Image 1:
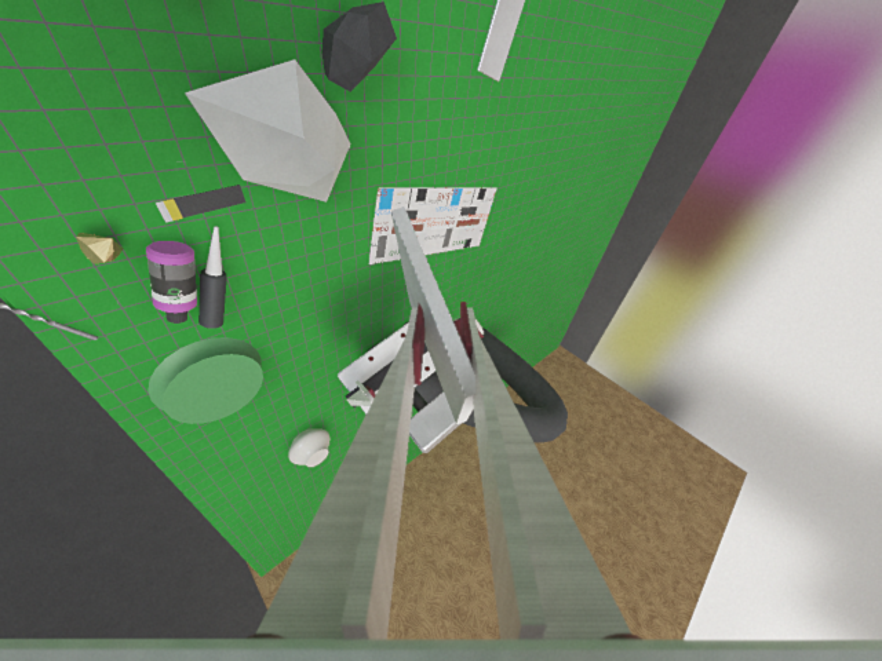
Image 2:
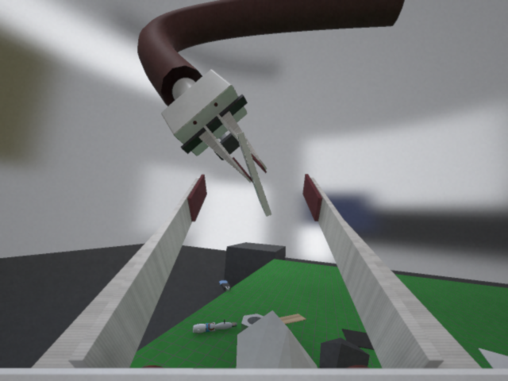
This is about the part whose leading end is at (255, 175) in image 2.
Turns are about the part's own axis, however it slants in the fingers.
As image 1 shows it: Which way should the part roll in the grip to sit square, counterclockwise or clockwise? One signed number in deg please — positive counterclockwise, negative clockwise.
-20.6
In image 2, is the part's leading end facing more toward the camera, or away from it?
toward
